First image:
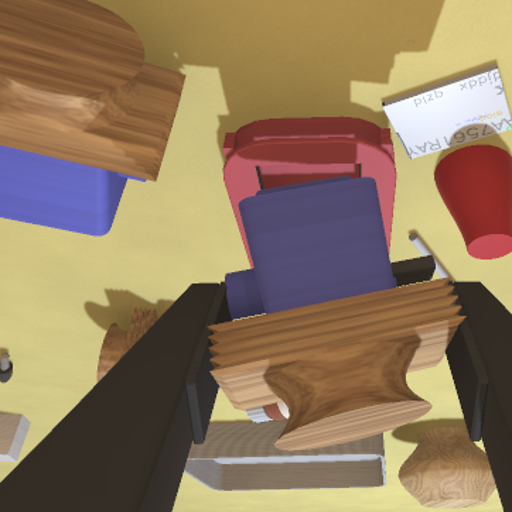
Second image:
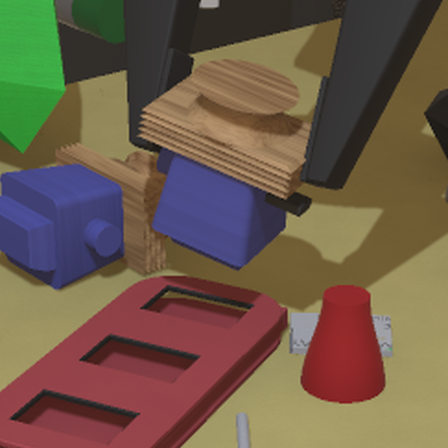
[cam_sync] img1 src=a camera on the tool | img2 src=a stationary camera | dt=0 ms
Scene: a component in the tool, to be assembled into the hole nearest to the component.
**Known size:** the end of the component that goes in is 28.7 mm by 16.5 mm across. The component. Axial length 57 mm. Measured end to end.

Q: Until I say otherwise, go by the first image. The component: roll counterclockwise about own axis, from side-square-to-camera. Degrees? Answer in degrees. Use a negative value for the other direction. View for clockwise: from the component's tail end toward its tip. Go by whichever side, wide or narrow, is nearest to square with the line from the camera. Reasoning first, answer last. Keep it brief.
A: Across its tip, its midline runs from (261, 204) to (347, 189)
Square to the camera, that would run from (261, 206) to (347, 188)
So it's rolled about 4° clockwise
=> -4
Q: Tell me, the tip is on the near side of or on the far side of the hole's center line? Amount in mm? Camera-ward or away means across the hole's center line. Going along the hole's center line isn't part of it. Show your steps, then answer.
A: The first image: tip at (304, 197), hole at (310, 184)
The second image: tip at (215, 247), hole at (197, 306)
Let g be the gap along the axis, d the offset away from the first image's camera, and s the offset to the right in the first image
s ≈ -1.5 mm
In the first image it looks 3.4 mm out along the axis: 0.78 g + 0.63 d = 3.4
In the second image it looks 18.4 mm out along the axis: 0.89 g - 0.38 d - 0.24 s = 18.4
Solving: g = 14.8 mm, d = -12.9 mm
=> Near side, 12.9 mm
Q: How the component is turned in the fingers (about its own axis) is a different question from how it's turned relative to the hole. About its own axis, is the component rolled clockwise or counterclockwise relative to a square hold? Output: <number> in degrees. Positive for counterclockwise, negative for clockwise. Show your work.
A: Across its tip, its midline runs from (261, 204) to (347, 189)
Square in the fingers, that would run from (261, 205) to (347, 189)
So it's rolled about 1° clockwise
=> -1
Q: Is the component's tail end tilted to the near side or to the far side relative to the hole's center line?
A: Far side
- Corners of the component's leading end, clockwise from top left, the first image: (258, 190), (348, 175), (346, 203), (263, 218)
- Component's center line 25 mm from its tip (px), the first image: (323, 282)
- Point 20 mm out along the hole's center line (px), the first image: (308, 240)
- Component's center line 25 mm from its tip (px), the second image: (228, 179)
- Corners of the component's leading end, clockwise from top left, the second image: (172, 242), (193, 224), (257, 252), (237, 271)
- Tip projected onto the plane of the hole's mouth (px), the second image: (215, 290)
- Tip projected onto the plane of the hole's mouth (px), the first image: (306, 156)
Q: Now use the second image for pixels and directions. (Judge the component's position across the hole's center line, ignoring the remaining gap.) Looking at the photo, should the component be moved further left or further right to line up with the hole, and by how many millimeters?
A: Further left, 5.5 mm
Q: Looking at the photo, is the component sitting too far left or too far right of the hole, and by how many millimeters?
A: Too far right, 5.5 mm
